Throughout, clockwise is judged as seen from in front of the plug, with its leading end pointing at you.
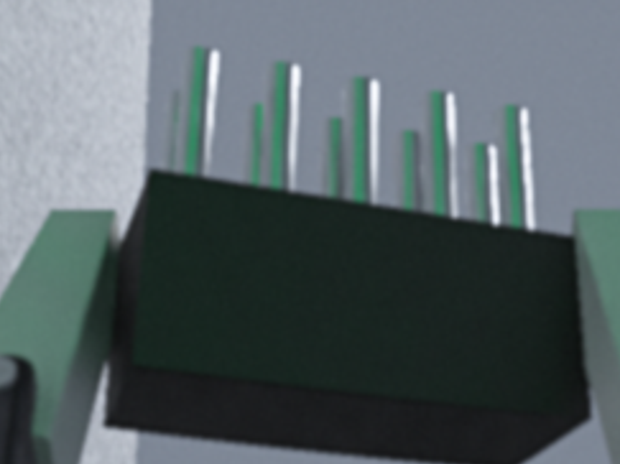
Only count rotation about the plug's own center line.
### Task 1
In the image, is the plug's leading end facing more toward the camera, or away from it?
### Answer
Away
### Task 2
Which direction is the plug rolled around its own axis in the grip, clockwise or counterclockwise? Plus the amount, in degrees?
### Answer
18 degrees counterclockwise
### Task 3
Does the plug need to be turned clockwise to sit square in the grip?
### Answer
Yes
